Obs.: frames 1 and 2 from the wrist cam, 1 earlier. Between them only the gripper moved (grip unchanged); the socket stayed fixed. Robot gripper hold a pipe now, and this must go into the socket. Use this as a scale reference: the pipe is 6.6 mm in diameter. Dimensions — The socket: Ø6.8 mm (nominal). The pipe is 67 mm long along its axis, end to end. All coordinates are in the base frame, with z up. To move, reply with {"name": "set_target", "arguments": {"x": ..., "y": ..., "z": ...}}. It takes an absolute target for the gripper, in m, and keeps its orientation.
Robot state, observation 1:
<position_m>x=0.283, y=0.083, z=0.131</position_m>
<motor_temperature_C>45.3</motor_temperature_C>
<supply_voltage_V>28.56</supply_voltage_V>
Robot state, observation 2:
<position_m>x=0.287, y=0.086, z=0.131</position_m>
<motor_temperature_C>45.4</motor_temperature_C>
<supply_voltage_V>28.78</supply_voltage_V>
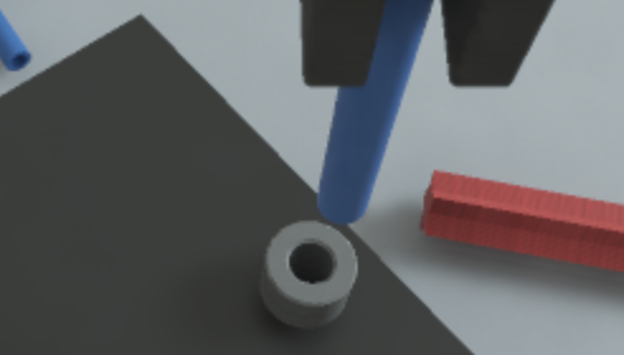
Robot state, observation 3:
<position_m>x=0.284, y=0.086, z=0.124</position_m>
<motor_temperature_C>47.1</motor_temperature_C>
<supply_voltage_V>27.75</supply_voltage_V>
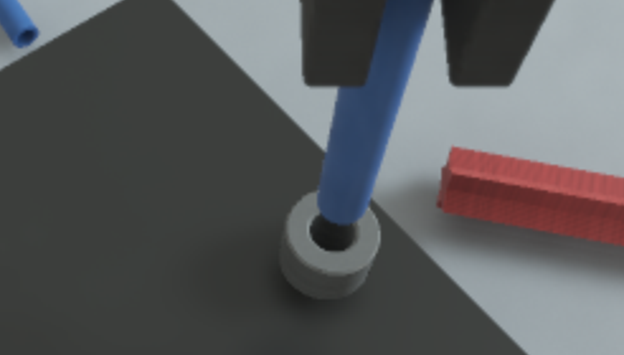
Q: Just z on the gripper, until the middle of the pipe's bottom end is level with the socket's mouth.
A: {"name": "set_target", "arguments": {"x": 0.284, "y": 0.086, "z": 0.106}}
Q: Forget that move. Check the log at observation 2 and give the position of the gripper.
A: x=0.287, y=0.086, z=0.131
